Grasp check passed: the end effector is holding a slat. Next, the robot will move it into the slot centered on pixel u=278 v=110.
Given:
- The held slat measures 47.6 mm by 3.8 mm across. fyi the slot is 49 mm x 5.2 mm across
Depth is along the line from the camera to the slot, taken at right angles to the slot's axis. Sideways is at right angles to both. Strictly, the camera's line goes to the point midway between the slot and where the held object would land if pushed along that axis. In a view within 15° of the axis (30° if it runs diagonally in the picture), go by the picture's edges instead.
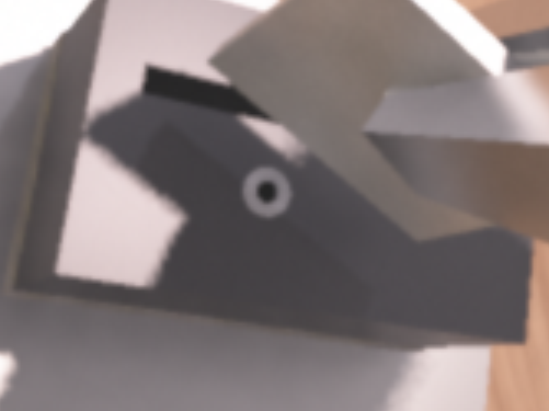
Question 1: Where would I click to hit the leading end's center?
(321, 146)

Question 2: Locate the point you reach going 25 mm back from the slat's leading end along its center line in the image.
(387, 118)

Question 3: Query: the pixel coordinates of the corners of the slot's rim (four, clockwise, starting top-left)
(145, 63), (401, 126), (398, 153), (140, 92)

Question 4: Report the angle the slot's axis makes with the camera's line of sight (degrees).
24.6

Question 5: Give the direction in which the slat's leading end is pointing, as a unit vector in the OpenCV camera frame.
[-0.50, 0.18, 0.85]

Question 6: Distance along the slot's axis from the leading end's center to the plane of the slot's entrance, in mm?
11.3 mm

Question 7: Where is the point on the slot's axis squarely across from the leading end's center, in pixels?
(303, 97)

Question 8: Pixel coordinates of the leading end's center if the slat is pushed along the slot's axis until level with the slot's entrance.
(296, 157)

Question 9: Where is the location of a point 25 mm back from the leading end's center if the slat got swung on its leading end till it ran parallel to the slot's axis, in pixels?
(387, 118)

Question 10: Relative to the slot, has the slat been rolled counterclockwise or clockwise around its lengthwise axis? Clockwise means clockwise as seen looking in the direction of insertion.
Clockwise

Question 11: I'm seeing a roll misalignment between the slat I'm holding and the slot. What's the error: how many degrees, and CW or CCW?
28.1° CW

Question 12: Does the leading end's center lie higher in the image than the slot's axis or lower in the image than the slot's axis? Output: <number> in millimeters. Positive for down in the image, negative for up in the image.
8.9
